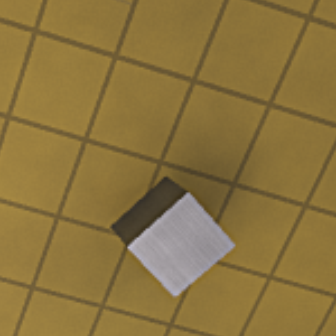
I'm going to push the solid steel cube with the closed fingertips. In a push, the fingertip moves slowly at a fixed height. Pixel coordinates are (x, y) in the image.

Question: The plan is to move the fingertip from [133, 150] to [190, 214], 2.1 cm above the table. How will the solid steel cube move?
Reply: It slides, and turns clockwise by about 45° (seen from above).
